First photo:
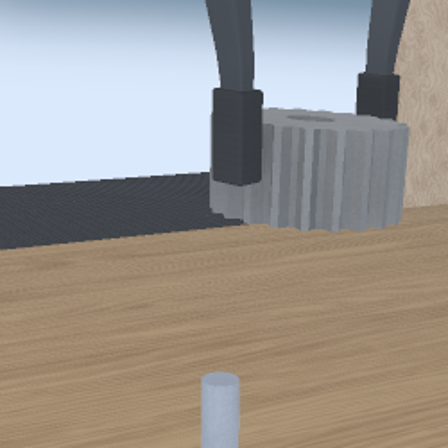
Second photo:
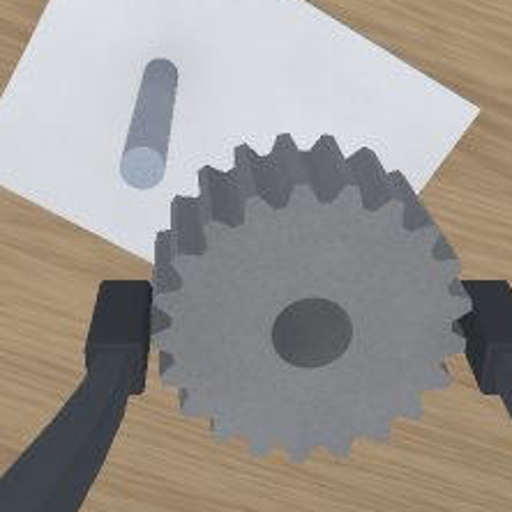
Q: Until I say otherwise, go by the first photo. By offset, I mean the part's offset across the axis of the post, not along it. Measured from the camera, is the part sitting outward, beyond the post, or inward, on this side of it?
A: Outward

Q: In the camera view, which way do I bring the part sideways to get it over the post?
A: To the left

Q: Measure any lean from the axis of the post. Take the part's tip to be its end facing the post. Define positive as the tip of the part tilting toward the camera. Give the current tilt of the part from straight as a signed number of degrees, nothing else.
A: 3.2
